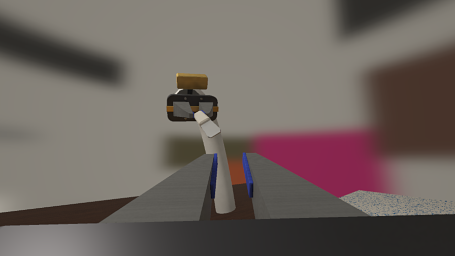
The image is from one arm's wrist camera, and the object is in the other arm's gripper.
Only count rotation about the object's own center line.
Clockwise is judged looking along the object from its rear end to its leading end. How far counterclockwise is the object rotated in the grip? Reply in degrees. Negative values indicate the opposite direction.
-30
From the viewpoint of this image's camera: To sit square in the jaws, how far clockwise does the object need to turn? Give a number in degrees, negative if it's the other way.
+30
